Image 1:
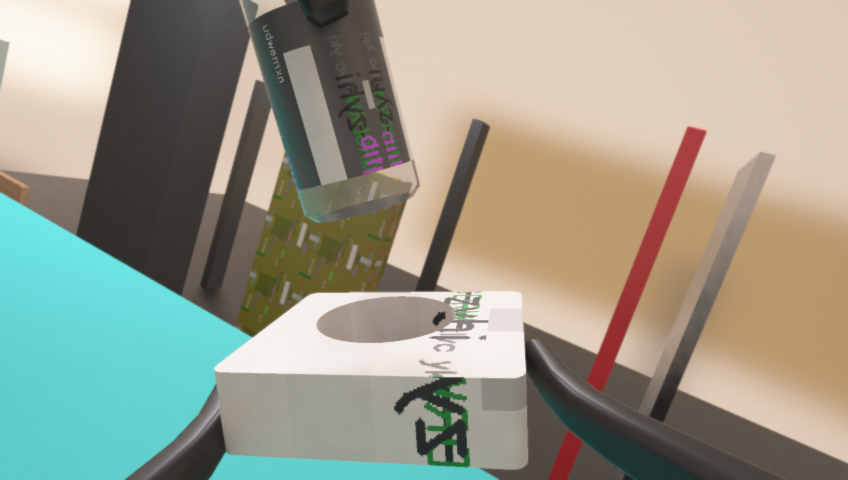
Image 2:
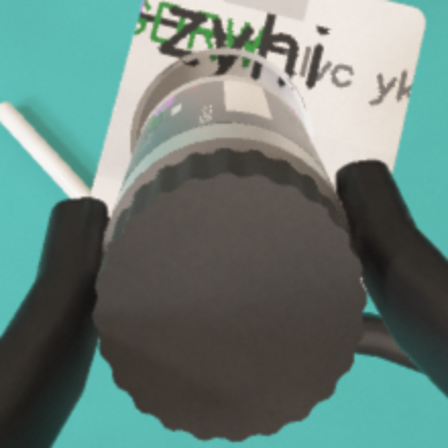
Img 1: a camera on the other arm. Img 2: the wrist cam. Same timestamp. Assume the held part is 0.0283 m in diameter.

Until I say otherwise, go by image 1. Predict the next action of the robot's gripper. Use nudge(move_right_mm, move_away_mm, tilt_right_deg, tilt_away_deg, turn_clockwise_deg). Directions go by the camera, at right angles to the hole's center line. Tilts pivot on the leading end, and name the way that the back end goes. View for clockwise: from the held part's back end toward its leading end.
nudge(3.1, 0.2, 11, 0, 0)
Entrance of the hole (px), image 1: [386, 316]
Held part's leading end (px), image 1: [365, 207]
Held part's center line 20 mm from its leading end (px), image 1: [342, 123]
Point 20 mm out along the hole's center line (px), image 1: [380, 237]
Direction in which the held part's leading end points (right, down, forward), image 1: [0.24, 0.95, 0.20]
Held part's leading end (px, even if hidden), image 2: [223, 160]
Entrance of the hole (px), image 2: [222, 139]
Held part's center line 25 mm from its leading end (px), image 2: [225, 199]
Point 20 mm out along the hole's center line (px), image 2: [222, 140]
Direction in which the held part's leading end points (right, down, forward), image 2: [-0.07, -0.03, 1.00]
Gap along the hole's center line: 27.7 mm
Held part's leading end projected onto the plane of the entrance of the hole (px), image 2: [223, 156]
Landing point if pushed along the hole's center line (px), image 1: [373, 317]
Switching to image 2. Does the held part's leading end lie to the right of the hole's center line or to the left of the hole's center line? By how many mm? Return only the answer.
0.3 mm right
